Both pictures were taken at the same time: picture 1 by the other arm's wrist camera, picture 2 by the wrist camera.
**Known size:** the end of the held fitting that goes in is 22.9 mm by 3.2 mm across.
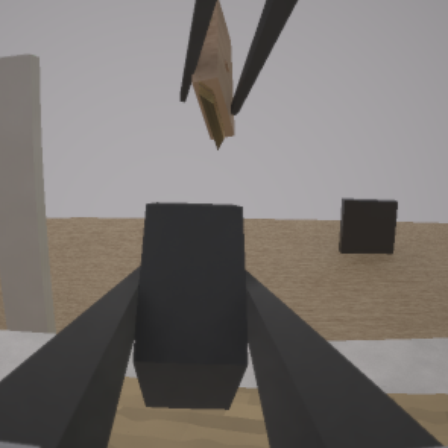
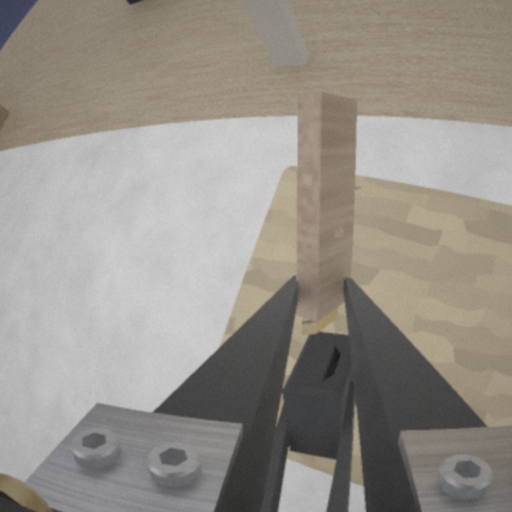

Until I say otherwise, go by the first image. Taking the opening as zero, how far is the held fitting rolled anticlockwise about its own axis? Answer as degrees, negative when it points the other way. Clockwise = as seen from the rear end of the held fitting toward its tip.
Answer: -17
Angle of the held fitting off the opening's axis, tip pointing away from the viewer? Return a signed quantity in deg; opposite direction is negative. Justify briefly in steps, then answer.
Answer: Tip at x=213, y=122
50 mm back along its center line: x=215, y=48
If it were straight, that would be at x=211, y=32
The difference has a component of 14.7 px away from the viewer
At about 2.14 px/mm, that's 14.7 / 2.14 = 6.9 mm
Its rear end leans asin(6.9 / 50) = 8° that way, so its tip points toward the viewer
Final answer: -8
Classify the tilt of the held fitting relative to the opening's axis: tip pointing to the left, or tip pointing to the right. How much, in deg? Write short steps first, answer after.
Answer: Tip at x=213, y=122
50 mm back along its center line: x=215, y=48
If it were straight, that would be at x=211, y=32
The difference has a component of 3.2 px to the right
At about 2.65 px/mm, that's 3.2 / 2.65 = 1.2 mm
Its rear end leans asin(1.2 / 50) = 1° that way, so its tip points to the left
Final answer: 1° left
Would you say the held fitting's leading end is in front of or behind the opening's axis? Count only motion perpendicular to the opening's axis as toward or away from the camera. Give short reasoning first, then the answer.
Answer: The first image: tip at x=213, y=122, opening at x=209, y=239
The second image: tip at x=323, y=324, opening at x=333, y=362
Let g be the gap along the axis, d the offset away from the first image's camera, and s the offset to the right in the first image
s ≈ 1.4 mm
In the first image it looks 35.0 mm out along the axis: 0.84 g - 0.54 d = 35.0
In the second image it looks 13.6 mm out along the axis: 0.76 g + 0.62 d - 0.18 s = 13.6
Solving: g = 31.3 mm, d = -16.1 mm
Final answer: in front
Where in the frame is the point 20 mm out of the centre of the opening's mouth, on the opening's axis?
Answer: x=209, y=185
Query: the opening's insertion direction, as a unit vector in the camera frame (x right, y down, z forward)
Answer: [-0.04, 0.85, -0.53]
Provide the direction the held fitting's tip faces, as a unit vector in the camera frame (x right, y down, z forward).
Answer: [-0.07, 0.77, -0.63]
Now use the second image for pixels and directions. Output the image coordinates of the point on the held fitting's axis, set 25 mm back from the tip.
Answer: x=326, y=256
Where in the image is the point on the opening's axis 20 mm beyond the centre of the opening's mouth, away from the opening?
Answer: x=332, y=324
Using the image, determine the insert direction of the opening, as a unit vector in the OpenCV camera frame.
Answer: [0.06, 0.90, 0.44]
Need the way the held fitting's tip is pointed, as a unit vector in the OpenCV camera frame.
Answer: [-0.01, 0.94, 0.33]
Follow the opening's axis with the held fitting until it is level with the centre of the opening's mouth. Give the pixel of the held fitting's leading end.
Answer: x=325, y=388
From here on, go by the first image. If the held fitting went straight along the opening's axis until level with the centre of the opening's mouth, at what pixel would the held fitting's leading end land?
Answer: x=214, y=205
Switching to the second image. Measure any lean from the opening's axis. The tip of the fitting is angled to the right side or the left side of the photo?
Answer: It is angled to the left side.
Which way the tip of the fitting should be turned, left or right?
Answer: It should be turned to the right.
